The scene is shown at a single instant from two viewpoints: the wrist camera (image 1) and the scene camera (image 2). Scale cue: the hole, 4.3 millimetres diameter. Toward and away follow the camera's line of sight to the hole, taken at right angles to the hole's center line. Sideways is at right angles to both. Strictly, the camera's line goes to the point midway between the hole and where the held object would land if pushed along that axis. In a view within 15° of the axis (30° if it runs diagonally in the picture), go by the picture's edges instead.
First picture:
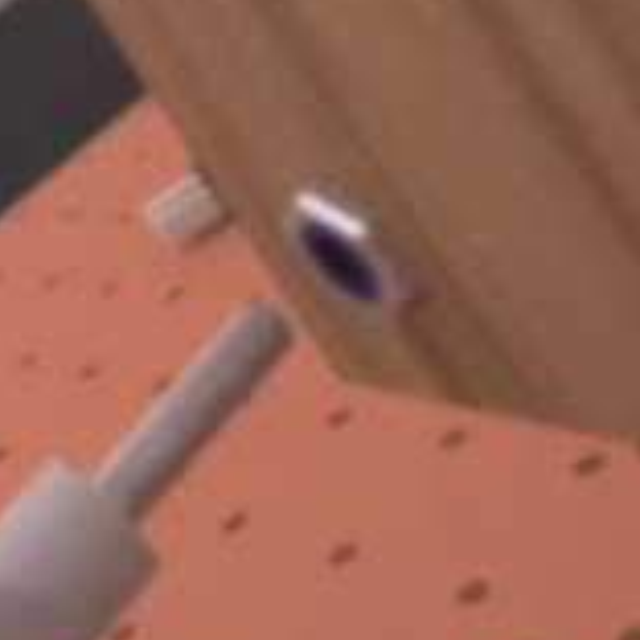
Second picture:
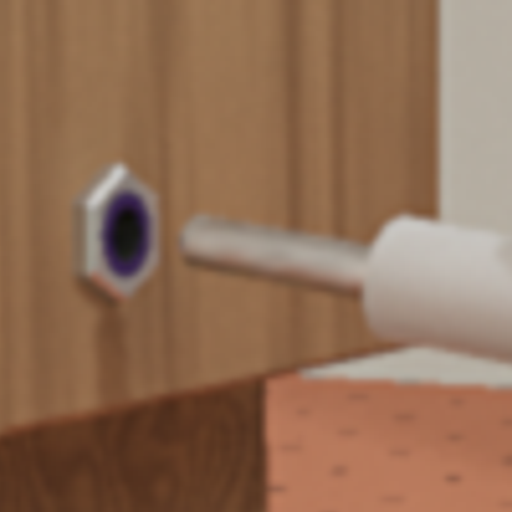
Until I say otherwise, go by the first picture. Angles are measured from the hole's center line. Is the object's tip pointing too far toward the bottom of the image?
No
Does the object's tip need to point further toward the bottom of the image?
Yes
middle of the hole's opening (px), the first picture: (339, 262)
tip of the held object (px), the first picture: (274, 317)
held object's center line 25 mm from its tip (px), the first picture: (31, 598)
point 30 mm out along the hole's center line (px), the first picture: (19, 548)
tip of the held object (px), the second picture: (190, 239)
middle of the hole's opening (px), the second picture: (126, 234)
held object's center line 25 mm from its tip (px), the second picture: (479, 294)
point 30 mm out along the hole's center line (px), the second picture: (472, 250)
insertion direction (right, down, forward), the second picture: [-0.88, -0.06, 0.47]
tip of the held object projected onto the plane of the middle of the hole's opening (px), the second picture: (122, 236)
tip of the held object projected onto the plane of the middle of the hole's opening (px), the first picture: (335, 262)
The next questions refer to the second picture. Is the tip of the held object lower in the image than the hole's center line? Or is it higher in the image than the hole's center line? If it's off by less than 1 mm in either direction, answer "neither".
neither
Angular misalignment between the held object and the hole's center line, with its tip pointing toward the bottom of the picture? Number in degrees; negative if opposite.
-7
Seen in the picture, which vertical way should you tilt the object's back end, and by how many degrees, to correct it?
Up, 7°
